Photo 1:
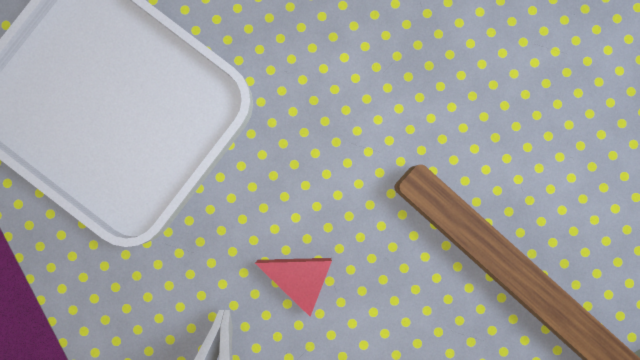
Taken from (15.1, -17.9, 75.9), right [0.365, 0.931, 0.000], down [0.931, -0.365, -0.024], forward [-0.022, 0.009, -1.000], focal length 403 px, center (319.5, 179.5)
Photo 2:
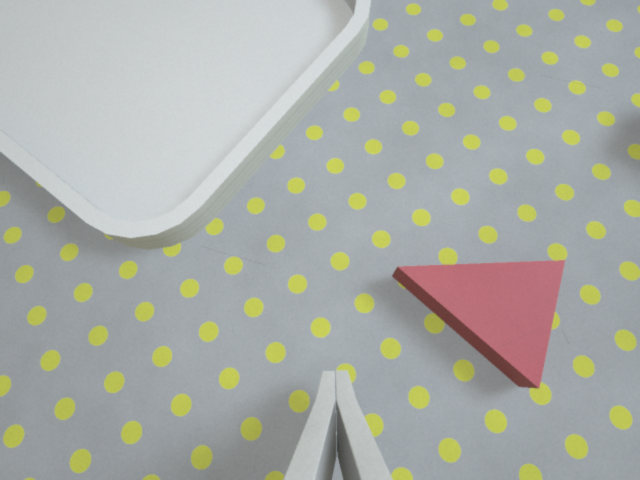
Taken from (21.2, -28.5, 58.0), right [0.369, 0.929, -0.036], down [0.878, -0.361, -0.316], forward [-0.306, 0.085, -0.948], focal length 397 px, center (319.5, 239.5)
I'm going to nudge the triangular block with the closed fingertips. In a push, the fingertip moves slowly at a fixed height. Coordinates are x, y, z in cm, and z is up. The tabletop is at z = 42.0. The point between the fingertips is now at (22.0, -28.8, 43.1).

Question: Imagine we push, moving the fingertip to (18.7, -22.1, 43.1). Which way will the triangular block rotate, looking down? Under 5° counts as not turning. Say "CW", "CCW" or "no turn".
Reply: CW
